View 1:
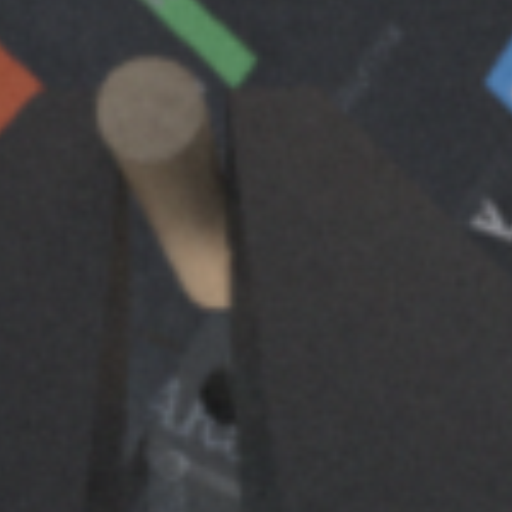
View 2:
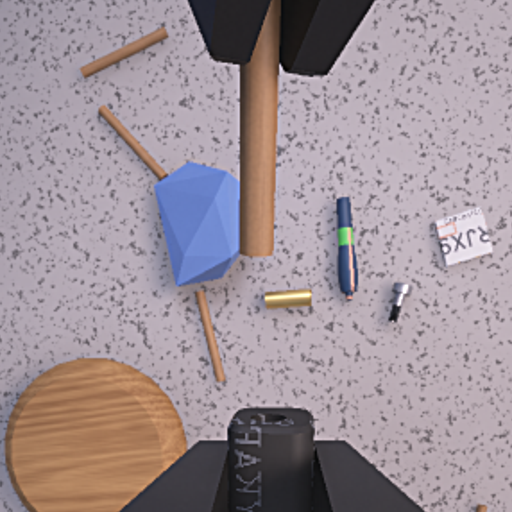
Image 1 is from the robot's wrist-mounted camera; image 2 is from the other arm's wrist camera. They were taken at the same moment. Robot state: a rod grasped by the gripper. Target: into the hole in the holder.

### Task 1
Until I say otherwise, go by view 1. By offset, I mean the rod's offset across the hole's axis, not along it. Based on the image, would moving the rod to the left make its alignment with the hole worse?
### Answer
Yes

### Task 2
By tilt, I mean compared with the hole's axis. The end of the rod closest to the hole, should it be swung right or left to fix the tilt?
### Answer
It should be swung left.

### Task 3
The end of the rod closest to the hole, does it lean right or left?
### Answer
It leans right.

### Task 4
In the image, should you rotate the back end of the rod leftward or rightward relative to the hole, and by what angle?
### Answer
Rightward, 4°

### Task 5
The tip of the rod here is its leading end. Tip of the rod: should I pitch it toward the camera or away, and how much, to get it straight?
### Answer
Toward, 14°

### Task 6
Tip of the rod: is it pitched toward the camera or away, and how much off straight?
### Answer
Away, 14°
